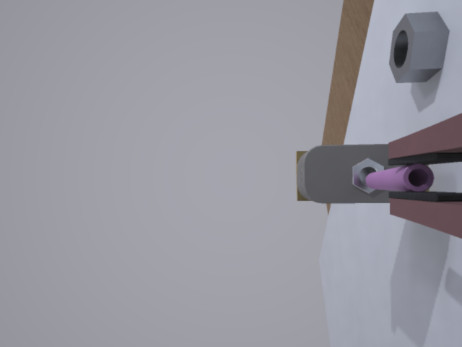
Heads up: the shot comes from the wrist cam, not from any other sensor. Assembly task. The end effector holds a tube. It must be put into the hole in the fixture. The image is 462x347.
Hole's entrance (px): (368, 175)
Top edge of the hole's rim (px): (368, 166)
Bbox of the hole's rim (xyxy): [359, 166, 377, 184]
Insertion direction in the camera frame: [0.09, 0.03, 1.00]
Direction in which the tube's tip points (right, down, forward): [0.23, 0.03, 0.97]
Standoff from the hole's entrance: 10.8 mm
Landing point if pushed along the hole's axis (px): (368, 181)
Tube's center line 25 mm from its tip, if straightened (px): (390, 180)
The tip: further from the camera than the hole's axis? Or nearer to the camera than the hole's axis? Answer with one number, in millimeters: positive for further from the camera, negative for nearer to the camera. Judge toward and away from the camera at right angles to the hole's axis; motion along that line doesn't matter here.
-0.4
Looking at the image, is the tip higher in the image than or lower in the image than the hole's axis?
Lower
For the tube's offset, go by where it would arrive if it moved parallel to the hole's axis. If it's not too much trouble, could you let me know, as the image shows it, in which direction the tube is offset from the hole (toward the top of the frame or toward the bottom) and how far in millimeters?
Toward the bottom of the frame, 3.2 mm
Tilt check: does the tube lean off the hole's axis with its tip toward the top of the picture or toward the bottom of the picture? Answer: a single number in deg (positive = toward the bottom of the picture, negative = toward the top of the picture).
0.6
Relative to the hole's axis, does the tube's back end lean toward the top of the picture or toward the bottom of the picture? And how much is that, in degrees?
0.6 deg up
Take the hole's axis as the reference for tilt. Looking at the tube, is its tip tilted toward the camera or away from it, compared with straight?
away
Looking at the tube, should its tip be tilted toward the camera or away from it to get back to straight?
toward
